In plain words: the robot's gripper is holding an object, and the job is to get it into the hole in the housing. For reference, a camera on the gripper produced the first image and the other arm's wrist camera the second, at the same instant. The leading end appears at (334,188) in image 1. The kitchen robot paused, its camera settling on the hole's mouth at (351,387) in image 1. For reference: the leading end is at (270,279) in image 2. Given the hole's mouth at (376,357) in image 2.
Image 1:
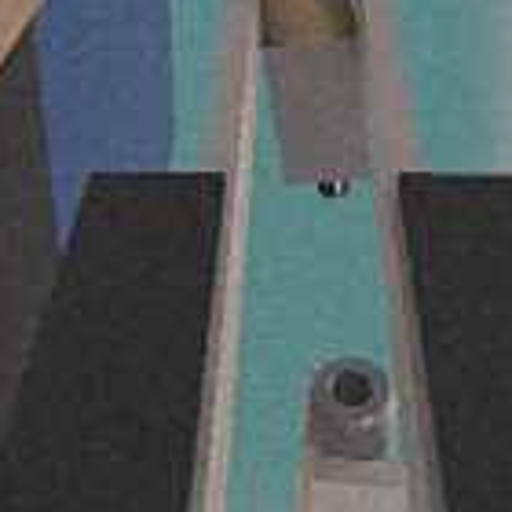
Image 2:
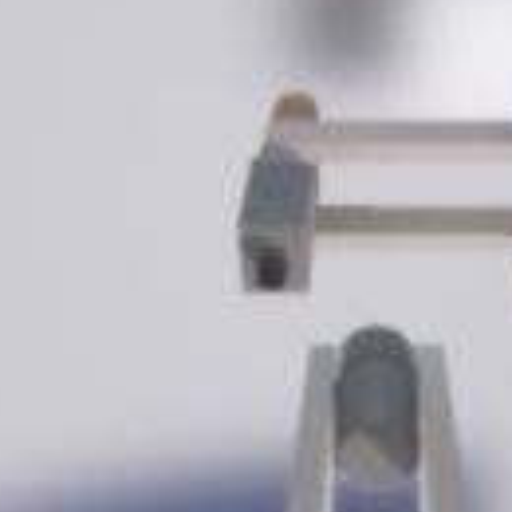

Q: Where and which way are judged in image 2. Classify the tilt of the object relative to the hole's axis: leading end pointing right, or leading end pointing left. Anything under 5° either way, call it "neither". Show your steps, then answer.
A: Leading end at (270,279)
50 mm back along its center line: (290,146)
If it were straight, that would be at (292,162)
The difference has a component of 2.6 px left
At about 4.57 px/mm, that's 2.6 / 4.57 = 0.6 mm
Its back end leans asin(0.6 / 50) = 1° that way, so its leading end points right
=> neither
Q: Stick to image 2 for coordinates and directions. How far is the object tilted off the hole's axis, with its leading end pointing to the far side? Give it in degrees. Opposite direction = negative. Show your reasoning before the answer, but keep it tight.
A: Leading end at (270,279)
50 mm back along its center line: (290,146)
If it were straight, that would be at (292,162)
The difference has a component of 16.1 px to the near side
At about 4.19 px/mm, that's 16.1 / 4.19 = 3.8 mm
Its back end leans asin(3.8 / 50) = 4° that way, so its leading end points to the far side
=> +4
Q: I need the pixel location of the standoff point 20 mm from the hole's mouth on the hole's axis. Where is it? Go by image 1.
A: (344,281)
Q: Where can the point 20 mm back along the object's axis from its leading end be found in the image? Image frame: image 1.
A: (317,83)
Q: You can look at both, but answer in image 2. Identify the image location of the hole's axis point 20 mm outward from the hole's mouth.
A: (376,290)
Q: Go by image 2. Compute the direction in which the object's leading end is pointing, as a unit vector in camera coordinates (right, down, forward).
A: [-0.05, 0.51, -0.86]
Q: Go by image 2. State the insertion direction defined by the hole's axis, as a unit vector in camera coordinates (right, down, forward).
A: [-0.06, 0.44, -0.90]
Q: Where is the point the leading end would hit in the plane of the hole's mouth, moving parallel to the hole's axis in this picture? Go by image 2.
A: (257,351)
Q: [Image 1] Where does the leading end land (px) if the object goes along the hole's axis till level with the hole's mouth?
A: (341,294)
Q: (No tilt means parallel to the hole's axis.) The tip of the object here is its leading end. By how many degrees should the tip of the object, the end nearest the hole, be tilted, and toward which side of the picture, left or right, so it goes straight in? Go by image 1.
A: 4° to the left
